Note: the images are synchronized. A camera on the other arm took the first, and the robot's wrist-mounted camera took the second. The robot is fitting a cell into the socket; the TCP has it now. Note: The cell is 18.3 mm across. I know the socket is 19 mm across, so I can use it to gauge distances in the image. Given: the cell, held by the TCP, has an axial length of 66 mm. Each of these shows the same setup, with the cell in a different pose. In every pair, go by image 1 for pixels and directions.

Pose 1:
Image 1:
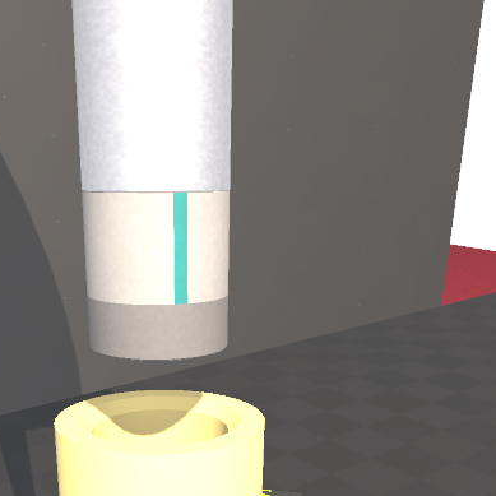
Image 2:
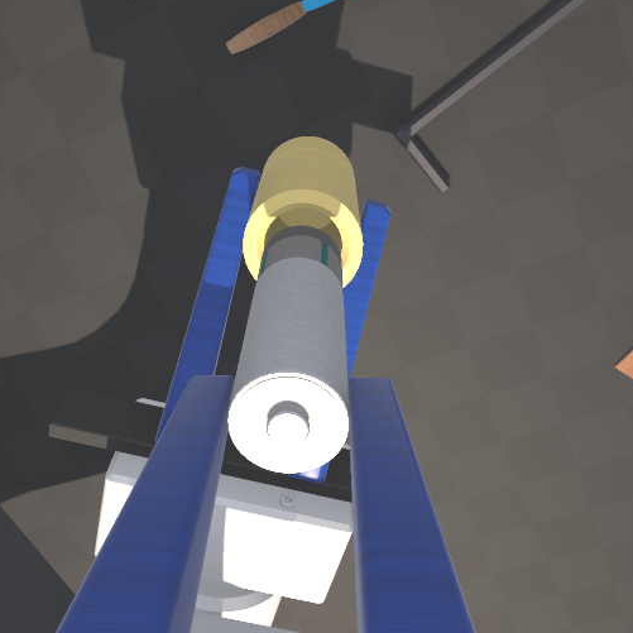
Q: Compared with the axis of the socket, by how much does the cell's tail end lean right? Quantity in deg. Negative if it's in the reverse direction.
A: 0
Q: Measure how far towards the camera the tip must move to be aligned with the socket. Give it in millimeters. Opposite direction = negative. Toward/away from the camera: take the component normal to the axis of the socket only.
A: 0
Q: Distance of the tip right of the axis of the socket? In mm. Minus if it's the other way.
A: 0
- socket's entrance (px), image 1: (160, 418)

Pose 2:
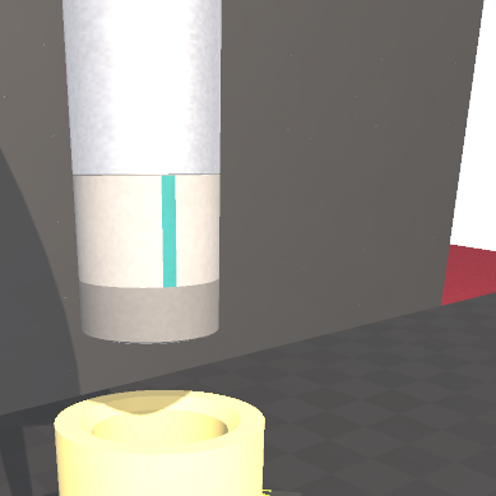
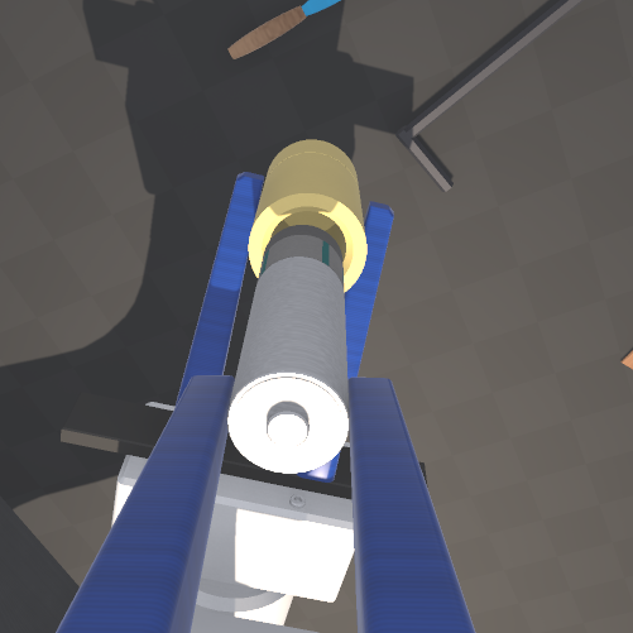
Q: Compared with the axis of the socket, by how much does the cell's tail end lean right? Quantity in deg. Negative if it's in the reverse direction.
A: 0
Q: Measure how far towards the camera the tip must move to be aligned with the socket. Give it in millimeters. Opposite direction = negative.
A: +1
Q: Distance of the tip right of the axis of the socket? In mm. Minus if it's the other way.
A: -1
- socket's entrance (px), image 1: (160, 418)

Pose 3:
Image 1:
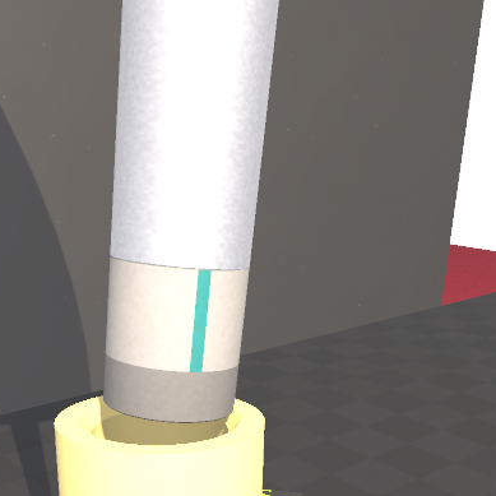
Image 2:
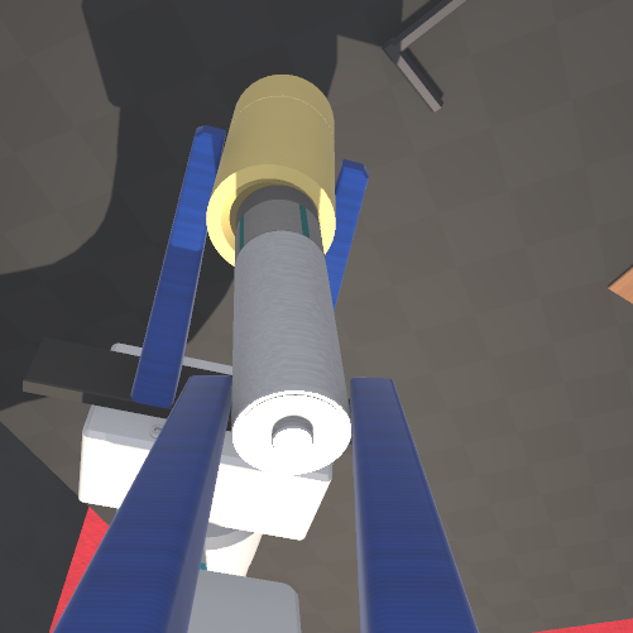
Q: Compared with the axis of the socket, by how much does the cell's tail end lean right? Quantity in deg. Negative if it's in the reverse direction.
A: +5
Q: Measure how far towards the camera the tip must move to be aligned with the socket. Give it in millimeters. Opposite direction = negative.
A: +2
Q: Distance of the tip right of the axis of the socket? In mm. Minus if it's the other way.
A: +1
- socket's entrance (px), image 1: (160, 418)

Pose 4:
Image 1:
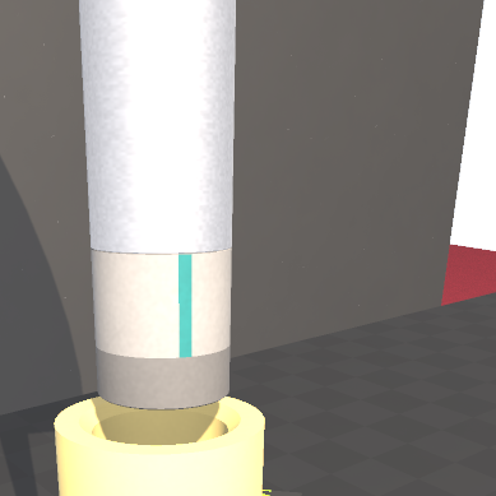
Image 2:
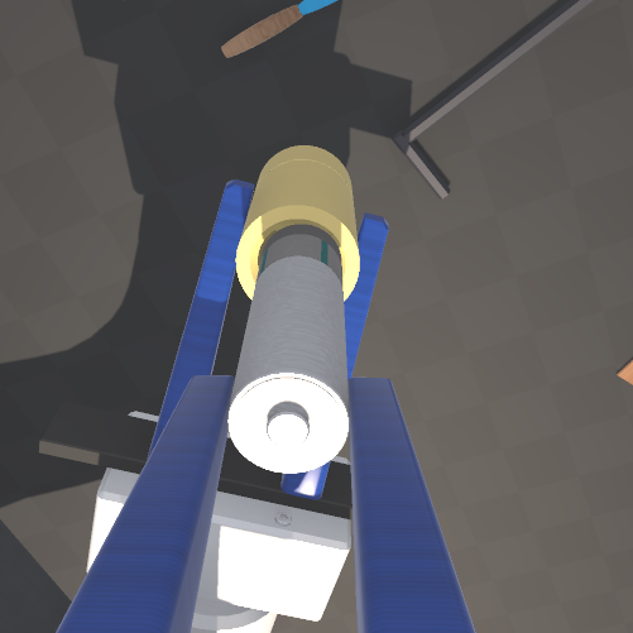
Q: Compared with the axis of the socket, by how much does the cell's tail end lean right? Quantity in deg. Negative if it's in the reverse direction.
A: 0
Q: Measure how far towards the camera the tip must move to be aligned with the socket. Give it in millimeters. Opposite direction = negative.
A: +2
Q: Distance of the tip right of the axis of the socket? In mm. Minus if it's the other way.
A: +1
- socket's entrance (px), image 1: (160, 418)
